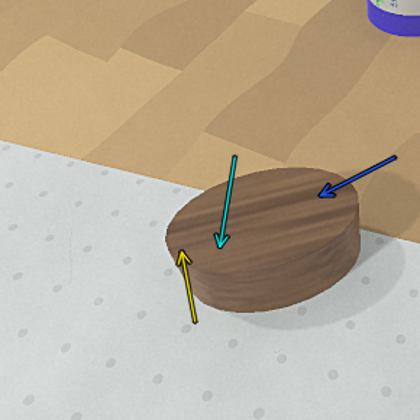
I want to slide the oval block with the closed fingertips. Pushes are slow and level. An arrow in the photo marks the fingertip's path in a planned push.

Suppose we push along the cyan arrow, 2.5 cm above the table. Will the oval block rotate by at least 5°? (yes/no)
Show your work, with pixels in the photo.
The push goes from (235, 156) to (219, 246).
In the photo, it goes mostly down.
The center of mass is at (270, 238). Projected to the push's height, it's at (267, 225).
The push's line passes left of the center of mass.
Pushing down, left of the center of mass, turns it counterclockwise.
Answer: yes
